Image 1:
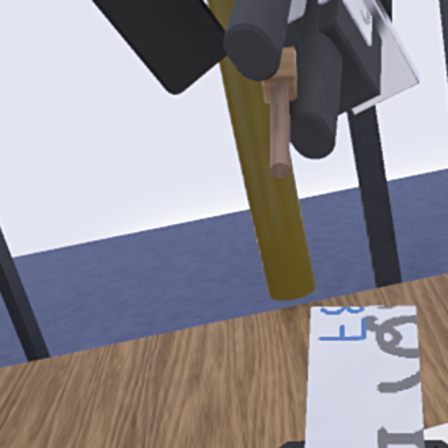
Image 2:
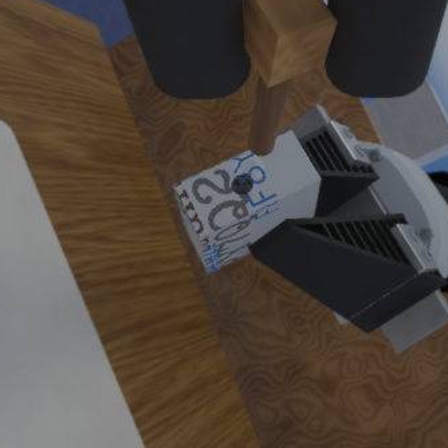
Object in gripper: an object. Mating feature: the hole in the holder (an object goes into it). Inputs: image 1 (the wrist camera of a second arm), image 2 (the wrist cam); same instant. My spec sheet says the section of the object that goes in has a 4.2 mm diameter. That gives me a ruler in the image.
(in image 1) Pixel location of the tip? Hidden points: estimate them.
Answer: (280, 170)
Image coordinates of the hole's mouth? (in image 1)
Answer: (363, 378)
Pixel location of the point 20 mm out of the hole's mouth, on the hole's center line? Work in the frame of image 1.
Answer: (363, 287)
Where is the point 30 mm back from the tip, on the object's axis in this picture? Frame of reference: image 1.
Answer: (279, 79)
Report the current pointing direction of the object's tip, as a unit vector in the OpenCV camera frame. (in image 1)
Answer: [0.06, 0.84, -0.54]
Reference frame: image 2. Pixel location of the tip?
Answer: (261, 143)
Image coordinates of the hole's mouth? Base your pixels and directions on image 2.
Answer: (241, 184)
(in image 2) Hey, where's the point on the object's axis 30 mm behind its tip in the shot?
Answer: (284, 37)
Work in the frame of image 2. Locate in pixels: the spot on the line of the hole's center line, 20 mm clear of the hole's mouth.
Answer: (239, 148)
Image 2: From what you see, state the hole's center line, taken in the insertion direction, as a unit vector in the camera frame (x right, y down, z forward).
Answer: [-0.01, 0.46, 0.89]
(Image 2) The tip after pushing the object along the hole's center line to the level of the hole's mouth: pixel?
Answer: (261, 251)
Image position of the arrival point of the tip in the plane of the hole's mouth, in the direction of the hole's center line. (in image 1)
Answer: (261, 392)
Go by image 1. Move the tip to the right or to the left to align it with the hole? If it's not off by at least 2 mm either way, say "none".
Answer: right
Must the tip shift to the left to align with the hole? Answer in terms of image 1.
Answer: no
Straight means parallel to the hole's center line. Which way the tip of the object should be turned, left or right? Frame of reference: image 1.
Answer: It should be turned to the left.
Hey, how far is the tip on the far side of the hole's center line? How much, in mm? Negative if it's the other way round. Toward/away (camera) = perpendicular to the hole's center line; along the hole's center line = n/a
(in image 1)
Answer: 4.9
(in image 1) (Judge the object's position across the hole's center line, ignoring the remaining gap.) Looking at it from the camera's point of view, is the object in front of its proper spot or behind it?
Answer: behind
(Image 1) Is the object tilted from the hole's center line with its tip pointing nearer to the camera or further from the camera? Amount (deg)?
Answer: further, 4°
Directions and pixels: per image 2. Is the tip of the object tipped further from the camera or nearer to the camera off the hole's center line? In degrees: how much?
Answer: further, 1°
